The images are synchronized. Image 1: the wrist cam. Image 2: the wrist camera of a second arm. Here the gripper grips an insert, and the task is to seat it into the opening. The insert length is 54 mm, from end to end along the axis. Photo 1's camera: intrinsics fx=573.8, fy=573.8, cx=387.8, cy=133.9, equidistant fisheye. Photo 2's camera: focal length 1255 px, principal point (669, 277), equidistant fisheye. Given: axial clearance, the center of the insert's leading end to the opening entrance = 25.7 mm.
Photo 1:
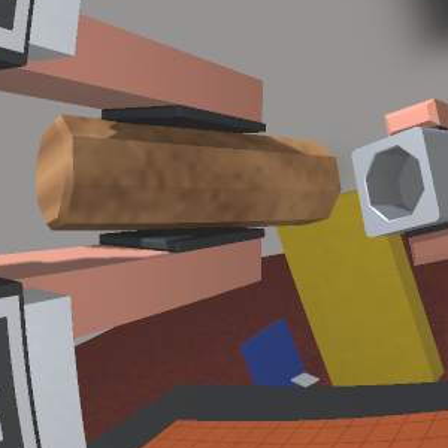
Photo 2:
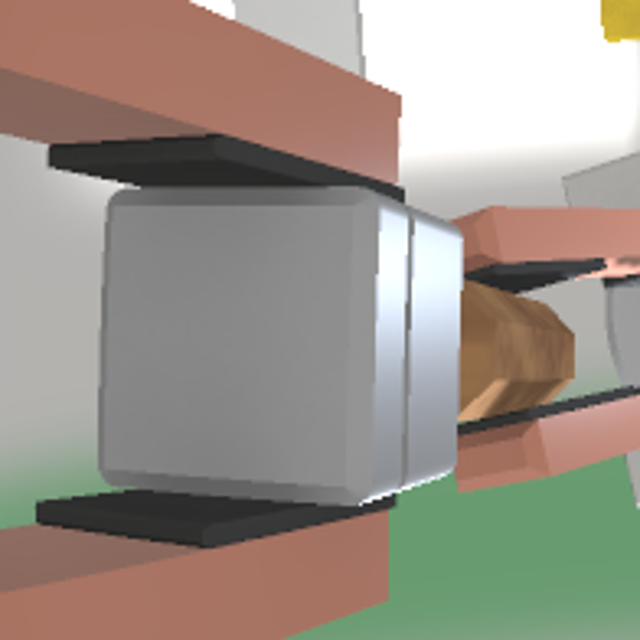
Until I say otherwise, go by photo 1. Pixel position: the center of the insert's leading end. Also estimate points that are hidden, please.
(314, 183)
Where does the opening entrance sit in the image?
(392, 183)
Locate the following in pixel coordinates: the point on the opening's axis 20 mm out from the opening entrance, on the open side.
(333, 183)
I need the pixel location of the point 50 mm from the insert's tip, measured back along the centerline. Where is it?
(71, 174)
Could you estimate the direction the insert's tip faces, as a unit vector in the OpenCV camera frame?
[0.62, 0.08, 0.78]
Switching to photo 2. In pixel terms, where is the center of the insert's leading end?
(422, 348)
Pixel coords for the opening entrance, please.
(339, 345)
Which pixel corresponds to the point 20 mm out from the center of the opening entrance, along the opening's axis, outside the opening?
(406, 348)
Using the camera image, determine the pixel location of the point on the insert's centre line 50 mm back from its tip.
(519, 355)
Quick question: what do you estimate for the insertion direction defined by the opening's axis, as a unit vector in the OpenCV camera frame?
[-0.09, -0.06, -0.99]
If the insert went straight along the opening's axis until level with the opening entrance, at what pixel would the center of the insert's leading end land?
(340, 345)
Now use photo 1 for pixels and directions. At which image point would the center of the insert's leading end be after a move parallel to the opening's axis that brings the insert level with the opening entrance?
(393, 183)
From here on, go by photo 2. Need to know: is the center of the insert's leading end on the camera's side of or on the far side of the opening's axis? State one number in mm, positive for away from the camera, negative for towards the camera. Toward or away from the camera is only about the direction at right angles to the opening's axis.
-0.1
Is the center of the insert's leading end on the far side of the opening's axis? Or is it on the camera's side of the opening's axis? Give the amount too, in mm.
camera's side, 0.1 mm
